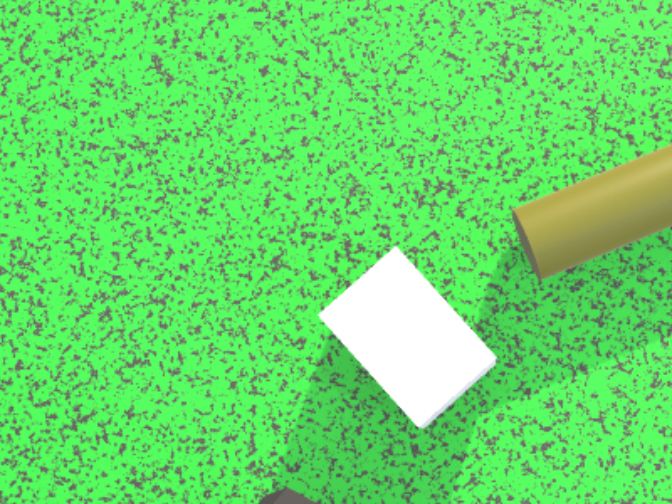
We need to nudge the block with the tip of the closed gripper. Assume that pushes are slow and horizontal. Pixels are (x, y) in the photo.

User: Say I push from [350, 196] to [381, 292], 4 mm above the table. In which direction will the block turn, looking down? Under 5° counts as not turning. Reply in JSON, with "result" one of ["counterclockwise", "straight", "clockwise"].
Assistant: {"result": "straight"}
